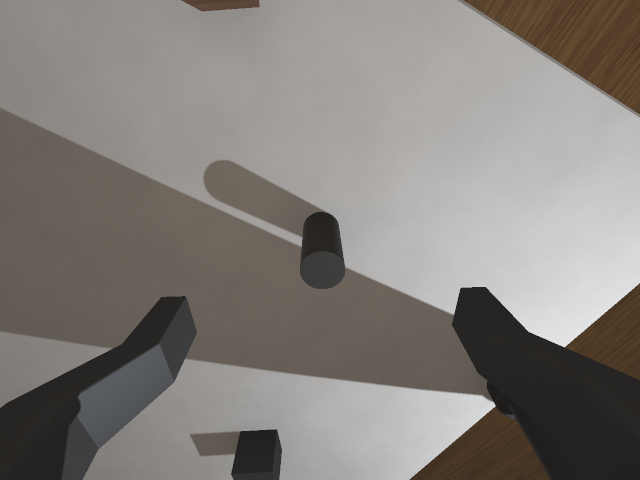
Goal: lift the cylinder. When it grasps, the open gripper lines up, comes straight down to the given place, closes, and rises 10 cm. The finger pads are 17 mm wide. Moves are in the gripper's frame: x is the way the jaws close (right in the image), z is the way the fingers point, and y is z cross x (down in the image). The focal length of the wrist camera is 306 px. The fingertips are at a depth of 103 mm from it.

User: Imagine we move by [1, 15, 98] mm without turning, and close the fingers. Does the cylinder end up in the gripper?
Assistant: No
